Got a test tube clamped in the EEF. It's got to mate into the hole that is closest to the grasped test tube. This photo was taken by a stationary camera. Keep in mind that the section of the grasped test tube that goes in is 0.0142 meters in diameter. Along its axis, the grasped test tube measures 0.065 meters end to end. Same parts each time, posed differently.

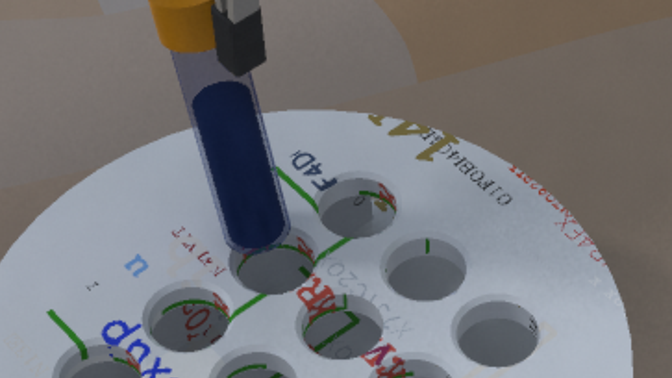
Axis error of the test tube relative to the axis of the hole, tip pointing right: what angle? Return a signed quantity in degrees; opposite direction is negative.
6
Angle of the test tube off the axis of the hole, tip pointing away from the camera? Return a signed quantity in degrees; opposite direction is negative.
-10
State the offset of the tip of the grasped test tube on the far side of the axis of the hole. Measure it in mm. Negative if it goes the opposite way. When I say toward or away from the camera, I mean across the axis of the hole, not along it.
6.1
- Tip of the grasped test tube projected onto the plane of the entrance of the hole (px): x=259, y=238

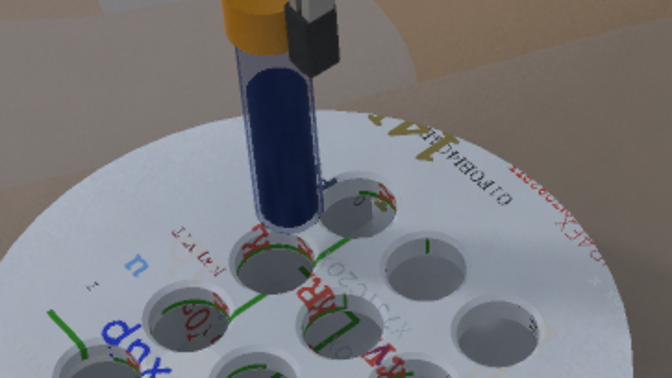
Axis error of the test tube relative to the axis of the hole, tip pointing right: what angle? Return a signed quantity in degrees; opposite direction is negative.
0
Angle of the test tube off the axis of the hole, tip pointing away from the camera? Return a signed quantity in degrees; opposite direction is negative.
0
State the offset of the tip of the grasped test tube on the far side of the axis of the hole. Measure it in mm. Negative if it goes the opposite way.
3.1
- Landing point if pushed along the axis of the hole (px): x=293, y=245
